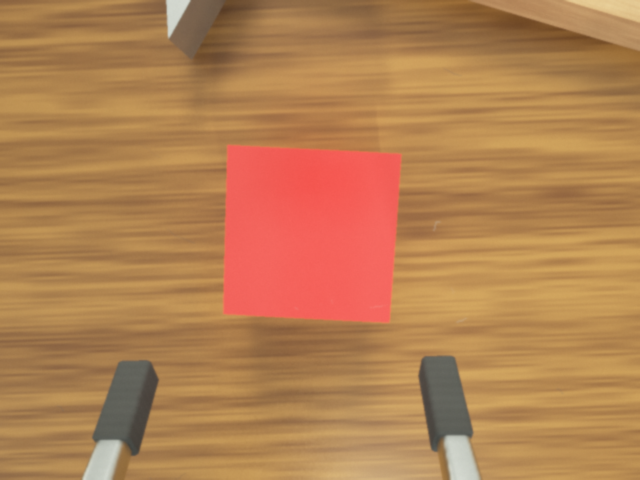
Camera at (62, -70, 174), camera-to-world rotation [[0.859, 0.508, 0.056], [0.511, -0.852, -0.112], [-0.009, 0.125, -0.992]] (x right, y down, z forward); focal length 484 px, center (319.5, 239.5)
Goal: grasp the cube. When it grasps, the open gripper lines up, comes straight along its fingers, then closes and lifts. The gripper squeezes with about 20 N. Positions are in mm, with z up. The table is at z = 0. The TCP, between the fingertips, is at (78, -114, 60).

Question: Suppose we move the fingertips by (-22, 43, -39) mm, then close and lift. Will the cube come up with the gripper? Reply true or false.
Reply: true

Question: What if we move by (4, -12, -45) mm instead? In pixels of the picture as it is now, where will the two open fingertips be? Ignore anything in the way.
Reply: (194, 352) and (384, 349)

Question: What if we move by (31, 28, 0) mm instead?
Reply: (322, 338) and (590, 334)

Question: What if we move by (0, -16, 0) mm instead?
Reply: (126, 420) and (386, 417)
